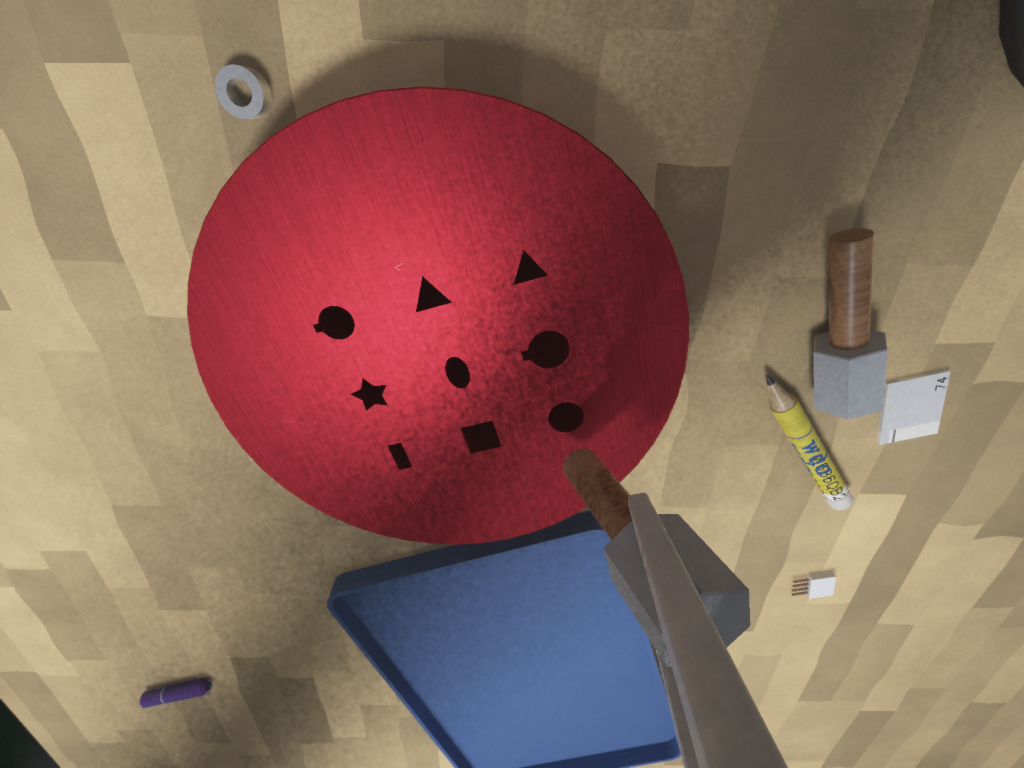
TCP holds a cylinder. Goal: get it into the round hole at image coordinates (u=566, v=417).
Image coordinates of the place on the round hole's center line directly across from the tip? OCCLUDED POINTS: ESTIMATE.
x=571, y=440
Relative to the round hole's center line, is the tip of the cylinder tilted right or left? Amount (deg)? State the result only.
16.7 degrees left
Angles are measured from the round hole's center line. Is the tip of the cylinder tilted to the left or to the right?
The tip is tilted to the left.
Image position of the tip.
x=579, y=464
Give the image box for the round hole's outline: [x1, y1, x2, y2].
[548, 402, 584, 432]
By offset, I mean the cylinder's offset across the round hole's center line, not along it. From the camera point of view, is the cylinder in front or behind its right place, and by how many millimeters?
Behind, 10.4 mm
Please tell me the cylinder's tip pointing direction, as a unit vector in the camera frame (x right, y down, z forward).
[-0.29, -0.42, 0.86]
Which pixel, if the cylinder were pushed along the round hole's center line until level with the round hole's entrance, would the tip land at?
x=574, y=440
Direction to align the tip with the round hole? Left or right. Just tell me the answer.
left
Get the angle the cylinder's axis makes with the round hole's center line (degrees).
16.7
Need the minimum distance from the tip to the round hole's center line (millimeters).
10.5
